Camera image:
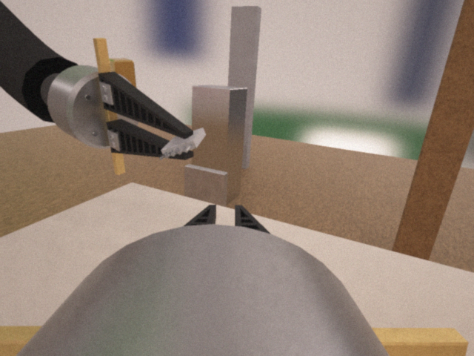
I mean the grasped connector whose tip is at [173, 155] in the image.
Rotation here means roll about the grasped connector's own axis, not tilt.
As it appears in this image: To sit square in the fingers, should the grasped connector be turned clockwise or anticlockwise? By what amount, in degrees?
23.9° clockwise
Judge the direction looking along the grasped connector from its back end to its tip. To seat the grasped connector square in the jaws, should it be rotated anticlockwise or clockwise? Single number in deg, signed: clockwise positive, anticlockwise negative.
-23.9
